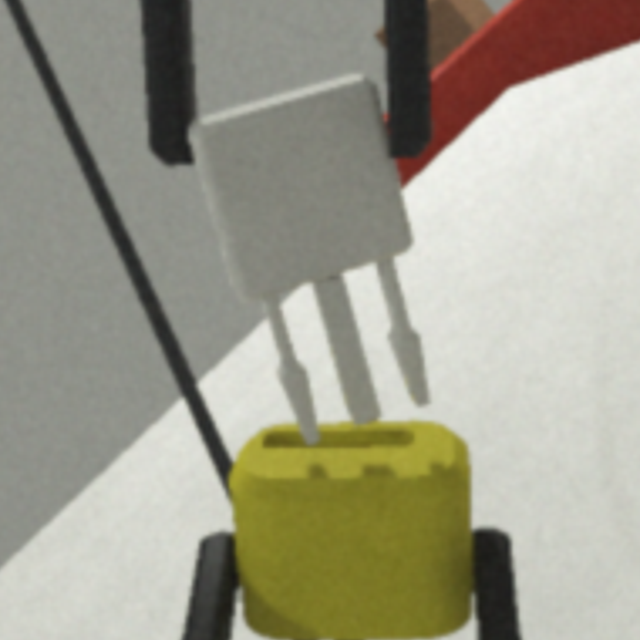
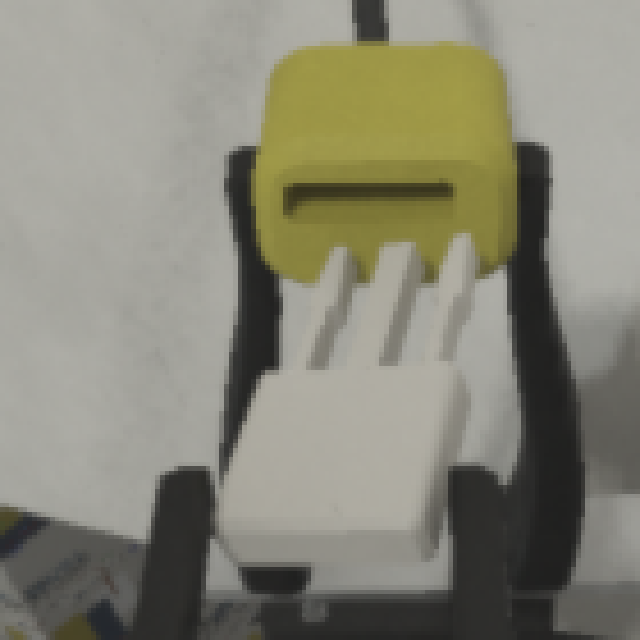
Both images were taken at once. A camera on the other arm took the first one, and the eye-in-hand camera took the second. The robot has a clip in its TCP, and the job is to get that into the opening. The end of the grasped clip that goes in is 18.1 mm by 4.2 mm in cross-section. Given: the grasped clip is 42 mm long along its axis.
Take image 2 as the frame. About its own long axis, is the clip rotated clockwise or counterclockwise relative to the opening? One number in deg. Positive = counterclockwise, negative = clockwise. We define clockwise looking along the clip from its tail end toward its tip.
15
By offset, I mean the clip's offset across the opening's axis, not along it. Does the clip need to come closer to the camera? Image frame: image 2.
Yes.
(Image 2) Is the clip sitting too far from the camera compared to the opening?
Yes
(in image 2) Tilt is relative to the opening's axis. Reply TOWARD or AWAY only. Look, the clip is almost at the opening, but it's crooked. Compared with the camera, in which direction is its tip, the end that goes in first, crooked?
TOWARD
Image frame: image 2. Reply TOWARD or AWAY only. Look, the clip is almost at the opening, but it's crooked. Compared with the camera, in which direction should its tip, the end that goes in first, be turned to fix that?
AWAY
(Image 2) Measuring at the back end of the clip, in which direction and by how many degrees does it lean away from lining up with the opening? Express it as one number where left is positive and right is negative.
+11°
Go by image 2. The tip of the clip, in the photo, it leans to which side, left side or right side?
right
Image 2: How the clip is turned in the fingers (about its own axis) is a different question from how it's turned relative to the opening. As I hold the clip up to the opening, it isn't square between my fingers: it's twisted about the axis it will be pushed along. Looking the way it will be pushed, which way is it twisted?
Counterclockwise
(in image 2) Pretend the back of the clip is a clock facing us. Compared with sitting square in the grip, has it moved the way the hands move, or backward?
It has moved backward, 16°.
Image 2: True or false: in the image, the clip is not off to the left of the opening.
True
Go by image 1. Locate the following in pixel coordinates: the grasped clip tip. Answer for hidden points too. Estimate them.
(365, 418)
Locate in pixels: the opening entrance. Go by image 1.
(338, 439)
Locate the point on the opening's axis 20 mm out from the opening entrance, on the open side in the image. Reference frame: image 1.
(330, 291)
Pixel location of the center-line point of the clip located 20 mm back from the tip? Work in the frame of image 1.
(325, 272)
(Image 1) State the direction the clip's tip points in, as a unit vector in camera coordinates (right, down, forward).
[0.23, 0.94, 0.25]
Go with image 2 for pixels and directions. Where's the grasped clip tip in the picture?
(404, 254)
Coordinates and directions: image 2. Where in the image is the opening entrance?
(369, 203)
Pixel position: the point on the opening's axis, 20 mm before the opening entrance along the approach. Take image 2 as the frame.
(365, 316)
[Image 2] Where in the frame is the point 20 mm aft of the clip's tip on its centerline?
(366, 383)
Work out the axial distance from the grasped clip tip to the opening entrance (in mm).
4.5 mm
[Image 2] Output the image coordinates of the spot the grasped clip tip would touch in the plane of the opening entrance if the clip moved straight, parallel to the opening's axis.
(405, 230)
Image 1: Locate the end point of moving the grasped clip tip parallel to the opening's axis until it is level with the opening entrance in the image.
(367, 450)
